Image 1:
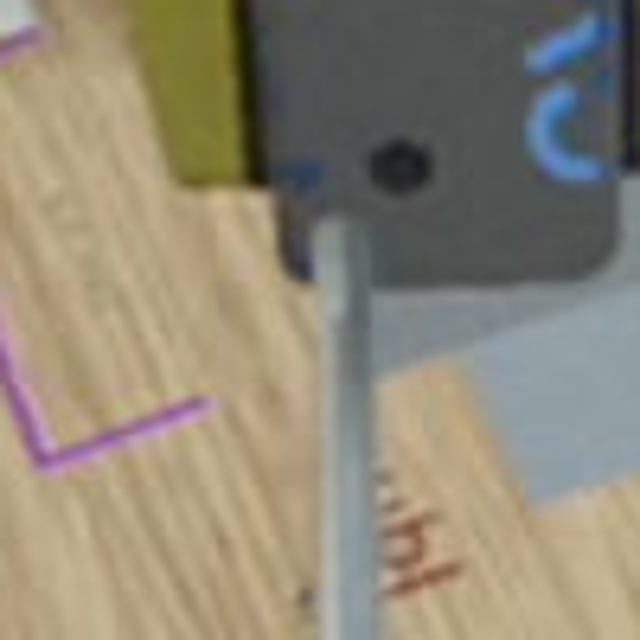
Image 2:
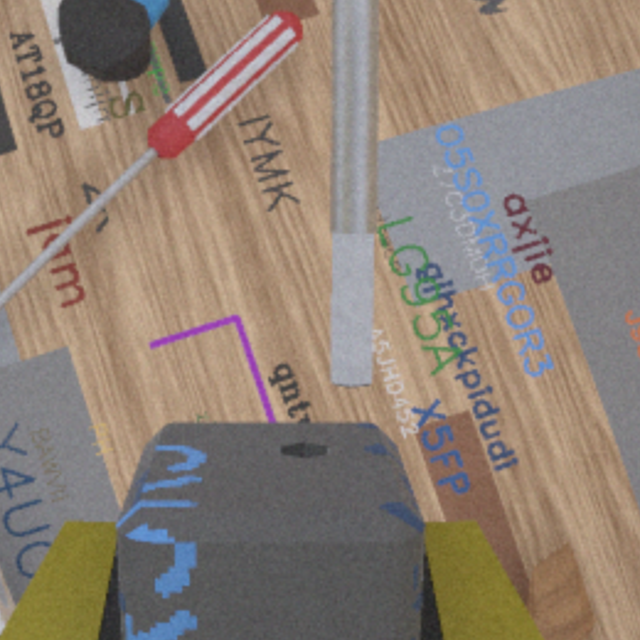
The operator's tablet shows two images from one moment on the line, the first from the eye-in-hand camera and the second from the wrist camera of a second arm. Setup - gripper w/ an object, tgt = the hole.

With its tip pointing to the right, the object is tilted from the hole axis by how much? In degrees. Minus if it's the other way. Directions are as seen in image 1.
0.0
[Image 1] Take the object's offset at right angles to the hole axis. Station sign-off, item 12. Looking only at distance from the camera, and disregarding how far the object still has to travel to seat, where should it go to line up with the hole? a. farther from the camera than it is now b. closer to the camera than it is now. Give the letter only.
b
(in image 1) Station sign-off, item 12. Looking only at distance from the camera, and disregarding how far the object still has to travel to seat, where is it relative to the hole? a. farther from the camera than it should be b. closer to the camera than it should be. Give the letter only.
a
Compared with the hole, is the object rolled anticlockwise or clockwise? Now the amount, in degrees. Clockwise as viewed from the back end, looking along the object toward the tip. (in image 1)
Can't tell exactly from this view: probably between 23.0° clockwise and 6.0° anticlockwise. I'd look again from closer, or from another side.
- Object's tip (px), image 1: (341, 236)
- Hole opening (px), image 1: (400, 168)
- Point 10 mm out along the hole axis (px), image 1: (405, 268)
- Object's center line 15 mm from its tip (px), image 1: (343, 401)
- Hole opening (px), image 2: (304, 450)
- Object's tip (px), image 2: (351, 383)
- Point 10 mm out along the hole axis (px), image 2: (305, 298)
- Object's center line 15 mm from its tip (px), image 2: (354, 154)
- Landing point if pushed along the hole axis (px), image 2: (350, 443)
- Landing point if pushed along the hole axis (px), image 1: (340, 196)
